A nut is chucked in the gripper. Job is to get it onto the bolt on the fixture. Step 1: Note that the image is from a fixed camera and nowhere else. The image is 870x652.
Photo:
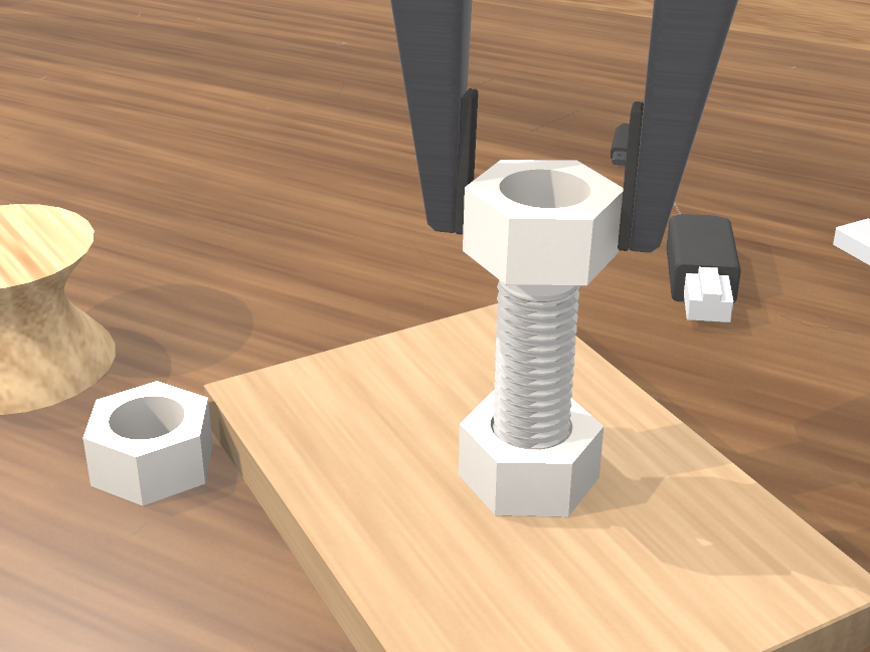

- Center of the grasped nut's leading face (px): (540, 253)
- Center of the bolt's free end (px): (539, 277)
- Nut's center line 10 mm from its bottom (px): (543, 205)
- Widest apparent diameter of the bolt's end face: 76 px
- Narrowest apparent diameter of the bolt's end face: 36 px
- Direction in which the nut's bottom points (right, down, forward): [-0.01, 0.87, 0.49]
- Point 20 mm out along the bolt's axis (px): (543, 182)
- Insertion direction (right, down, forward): [0.00, 0.87, 0.49]
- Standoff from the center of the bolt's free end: 5.3 mm
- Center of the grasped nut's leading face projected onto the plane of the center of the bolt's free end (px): (539, 277)
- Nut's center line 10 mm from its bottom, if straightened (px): (542, 205)

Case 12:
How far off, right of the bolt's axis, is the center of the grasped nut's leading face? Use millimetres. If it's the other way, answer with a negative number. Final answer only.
0.0

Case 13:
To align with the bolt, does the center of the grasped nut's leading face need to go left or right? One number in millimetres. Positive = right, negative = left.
0.0
